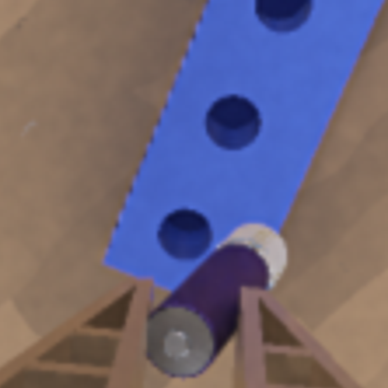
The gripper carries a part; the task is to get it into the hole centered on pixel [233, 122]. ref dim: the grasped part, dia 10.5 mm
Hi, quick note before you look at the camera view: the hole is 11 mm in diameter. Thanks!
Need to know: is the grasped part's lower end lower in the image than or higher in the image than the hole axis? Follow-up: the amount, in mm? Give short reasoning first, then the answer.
Tip at (256, 253), hole at (233, 122)
Gap along the axis ≈ 38.9 mm
Pushed straight in, it lands at (253, 193)
Its miss has a component of 69.9 px toward the bottom of the picture
Scale that way ≈ 5.01 px/mm
Offset = 69.9 / 5.01 = 14.0 mm
So: Lower, 14.0 mm
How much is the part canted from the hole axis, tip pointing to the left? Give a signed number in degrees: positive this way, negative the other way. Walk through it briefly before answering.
Tip at (256, 253)
30 mm back along its center line: (207, 309)
If it were straight, that would be at (259, 318)
The difference has a component of 52.8 px to the left
At about 7.07 px/mm, that's 52.8 / 7.07 = 7.5 mm
Its tail end leans asin(7.5 / 30) = 14° that way, so its tip points to the right
So: -14
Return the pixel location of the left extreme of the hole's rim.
(204, 122)
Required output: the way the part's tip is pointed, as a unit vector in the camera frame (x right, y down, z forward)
[0.32, -0.23, 0.92]
